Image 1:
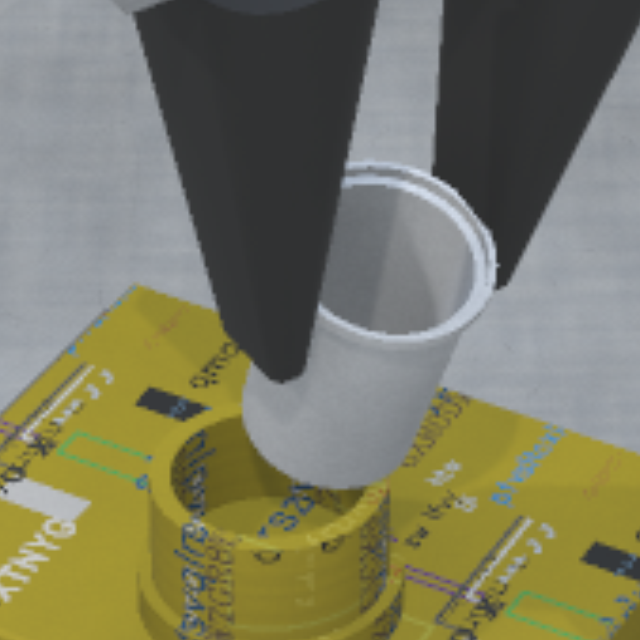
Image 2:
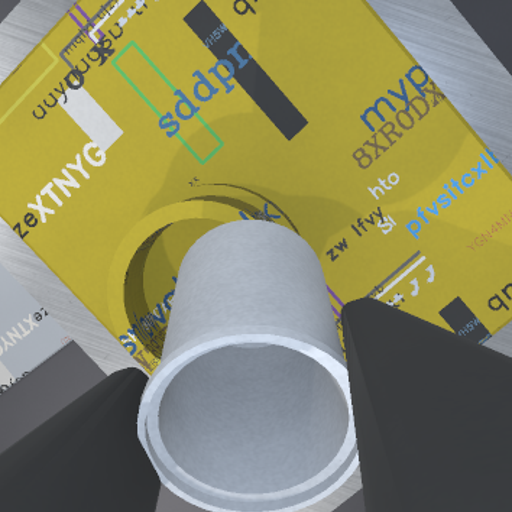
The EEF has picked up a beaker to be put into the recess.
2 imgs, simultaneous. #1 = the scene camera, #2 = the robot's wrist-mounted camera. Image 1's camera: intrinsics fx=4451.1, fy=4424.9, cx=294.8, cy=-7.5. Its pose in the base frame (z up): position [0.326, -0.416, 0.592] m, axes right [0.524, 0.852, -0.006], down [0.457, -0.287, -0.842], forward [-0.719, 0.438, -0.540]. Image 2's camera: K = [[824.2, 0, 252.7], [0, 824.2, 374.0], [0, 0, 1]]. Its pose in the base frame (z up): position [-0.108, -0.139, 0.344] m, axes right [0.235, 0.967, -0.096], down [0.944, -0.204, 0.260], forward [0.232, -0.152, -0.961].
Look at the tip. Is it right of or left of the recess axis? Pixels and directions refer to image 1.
right
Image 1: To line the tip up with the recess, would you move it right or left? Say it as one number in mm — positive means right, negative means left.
-8.2
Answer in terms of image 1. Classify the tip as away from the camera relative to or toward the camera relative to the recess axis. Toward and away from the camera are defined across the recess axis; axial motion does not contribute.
away
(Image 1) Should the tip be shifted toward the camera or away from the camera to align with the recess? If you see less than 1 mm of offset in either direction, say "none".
toward
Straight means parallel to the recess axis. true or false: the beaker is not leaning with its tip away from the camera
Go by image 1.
false
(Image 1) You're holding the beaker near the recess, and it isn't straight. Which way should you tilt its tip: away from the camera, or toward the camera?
toward
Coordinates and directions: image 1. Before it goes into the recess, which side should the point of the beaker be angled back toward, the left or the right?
It should be angled back toward the right.
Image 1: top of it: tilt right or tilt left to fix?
left
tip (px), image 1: (328, 415)
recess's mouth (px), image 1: (269, 473)
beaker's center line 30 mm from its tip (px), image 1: (373, 289)
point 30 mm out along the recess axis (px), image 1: (267, 300)
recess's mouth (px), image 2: (200, 297)
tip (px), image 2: (250, 287)
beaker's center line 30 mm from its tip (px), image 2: (253, 392)
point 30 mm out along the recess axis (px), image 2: (166, 333)
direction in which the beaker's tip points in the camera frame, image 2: [-0.01, -0.57, 0.82]
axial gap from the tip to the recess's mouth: 5.9 mm
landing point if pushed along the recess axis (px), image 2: (254, 282)
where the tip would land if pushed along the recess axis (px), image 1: (328, 447)
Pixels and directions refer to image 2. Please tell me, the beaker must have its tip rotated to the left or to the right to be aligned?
To the right.
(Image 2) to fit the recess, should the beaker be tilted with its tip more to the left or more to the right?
right
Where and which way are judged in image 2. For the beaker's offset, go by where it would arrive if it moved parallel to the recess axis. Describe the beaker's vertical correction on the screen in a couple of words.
Move it down
